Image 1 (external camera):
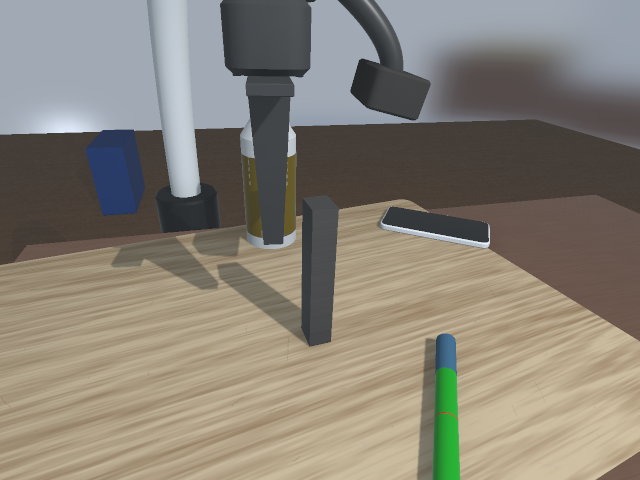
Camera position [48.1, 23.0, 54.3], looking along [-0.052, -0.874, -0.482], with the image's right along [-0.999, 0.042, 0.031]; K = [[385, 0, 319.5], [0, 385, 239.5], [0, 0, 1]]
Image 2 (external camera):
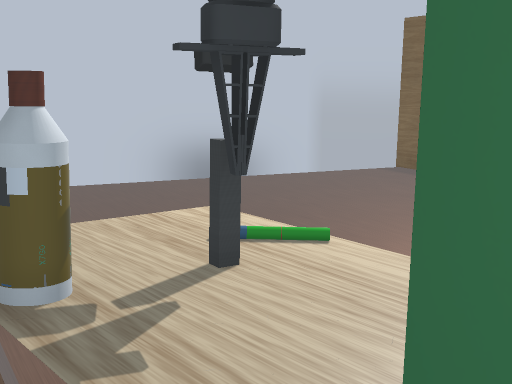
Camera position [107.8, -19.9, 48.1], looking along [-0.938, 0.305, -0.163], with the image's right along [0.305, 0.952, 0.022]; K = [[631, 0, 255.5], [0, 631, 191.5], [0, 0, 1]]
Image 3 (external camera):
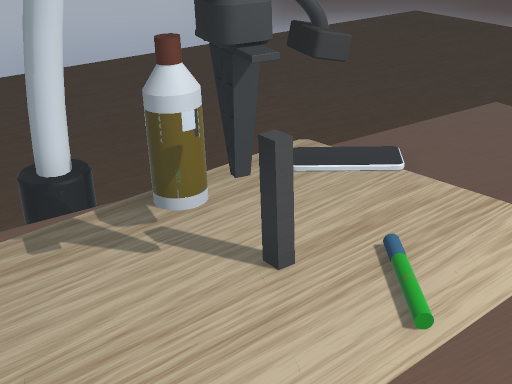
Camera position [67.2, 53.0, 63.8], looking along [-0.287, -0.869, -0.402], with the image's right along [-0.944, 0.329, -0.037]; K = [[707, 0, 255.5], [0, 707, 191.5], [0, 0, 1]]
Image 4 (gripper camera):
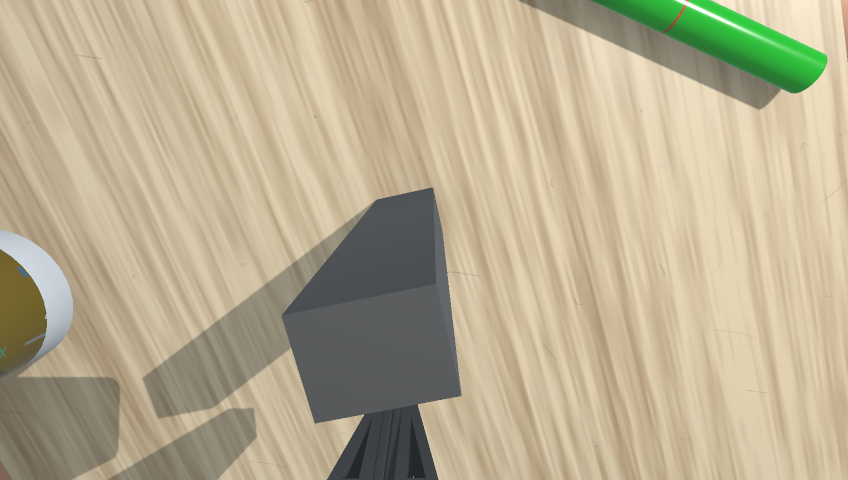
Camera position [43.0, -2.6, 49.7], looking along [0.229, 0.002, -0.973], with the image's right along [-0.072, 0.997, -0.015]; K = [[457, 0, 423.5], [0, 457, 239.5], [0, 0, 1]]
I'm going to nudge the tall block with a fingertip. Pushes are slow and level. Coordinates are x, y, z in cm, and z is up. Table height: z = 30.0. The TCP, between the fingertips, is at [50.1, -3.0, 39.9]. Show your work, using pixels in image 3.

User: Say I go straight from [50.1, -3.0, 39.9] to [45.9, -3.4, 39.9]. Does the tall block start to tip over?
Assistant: Center of mass: [277, 201]
Path: [240, 174] to [282, 166]
The push is 9.9 cm up, and the edge of the base is 1.2 cm past the center of mass.
Tipping takes table friction over about 0.1, and most tables have more.
Answer: Yes
